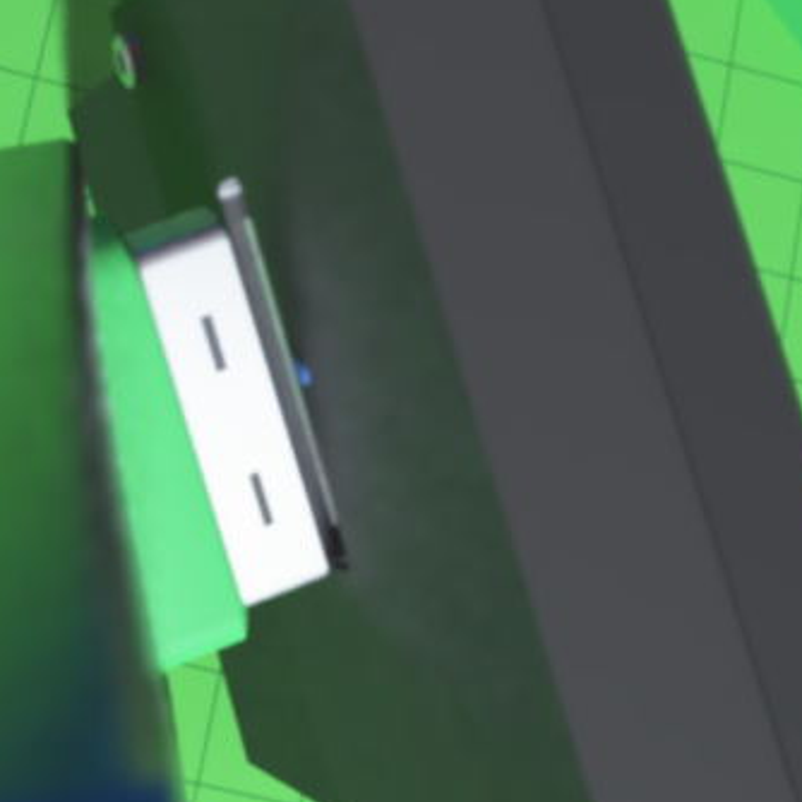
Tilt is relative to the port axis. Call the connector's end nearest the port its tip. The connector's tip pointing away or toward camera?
toward

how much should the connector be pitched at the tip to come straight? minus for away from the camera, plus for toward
-5°

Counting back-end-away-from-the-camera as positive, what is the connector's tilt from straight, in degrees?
5 degrees

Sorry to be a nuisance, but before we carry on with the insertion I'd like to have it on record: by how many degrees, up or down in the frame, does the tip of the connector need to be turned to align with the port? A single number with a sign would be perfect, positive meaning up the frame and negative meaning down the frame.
-4°

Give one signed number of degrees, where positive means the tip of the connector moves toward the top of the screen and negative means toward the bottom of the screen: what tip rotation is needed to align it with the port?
-4

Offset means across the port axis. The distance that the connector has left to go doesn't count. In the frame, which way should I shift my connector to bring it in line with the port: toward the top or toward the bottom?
top

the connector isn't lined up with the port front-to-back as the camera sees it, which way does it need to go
back, away from the camera

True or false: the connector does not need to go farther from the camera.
False
